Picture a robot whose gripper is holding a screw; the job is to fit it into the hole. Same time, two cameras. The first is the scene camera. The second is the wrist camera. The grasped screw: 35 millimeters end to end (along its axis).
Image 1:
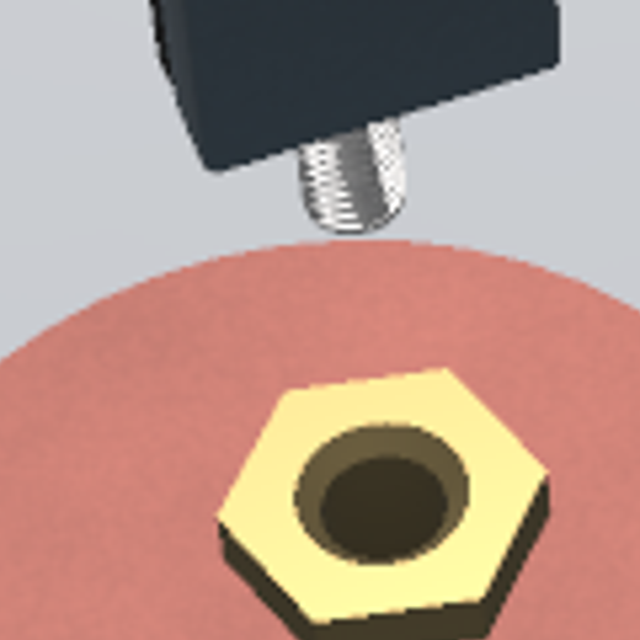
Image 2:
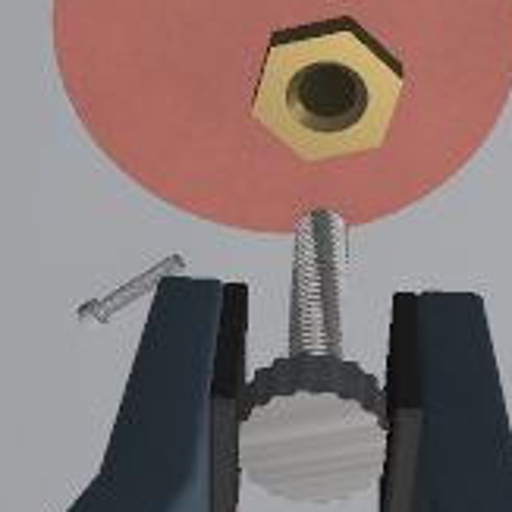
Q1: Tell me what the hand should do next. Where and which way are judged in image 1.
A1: It's lined up and straight, so slide it straight in.

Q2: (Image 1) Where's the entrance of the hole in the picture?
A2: (382, 493)

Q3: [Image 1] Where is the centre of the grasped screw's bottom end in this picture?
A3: (354, 196)

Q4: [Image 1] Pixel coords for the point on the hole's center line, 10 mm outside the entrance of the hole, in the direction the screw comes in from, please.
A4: (369, 392)

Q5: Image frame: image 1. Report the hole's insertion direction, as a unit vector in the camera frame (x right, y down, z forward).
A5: [-0.01, 0.65, 0.76]

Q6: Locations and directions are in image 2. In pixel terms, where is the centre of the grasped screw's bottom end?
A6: (321, 229)

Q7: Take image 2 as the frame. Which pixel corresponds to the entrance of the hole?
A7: (326, 97)

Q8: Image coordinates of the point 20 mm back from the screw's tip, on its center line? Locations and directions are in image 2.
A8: (316, 345)

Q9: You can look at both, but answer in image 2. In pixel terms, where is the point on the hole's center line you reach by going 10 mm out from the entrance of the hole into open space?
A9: (325, 139)

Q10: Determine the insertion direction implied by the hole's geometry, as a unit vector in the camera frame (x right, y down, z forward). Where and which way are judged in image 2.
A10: [0.04, -0.54, 0.84]

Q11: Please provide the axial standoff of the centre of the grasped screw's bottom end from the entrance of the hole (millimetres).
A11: 28.0

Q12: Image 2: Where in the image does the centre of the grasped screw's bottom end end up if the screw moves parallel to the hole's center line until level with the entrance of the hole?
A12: (327, 101)

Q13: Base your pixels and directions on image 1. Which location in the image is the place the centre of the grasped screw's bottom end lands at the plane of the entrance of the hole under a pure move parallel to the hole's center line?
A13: (390, 489)
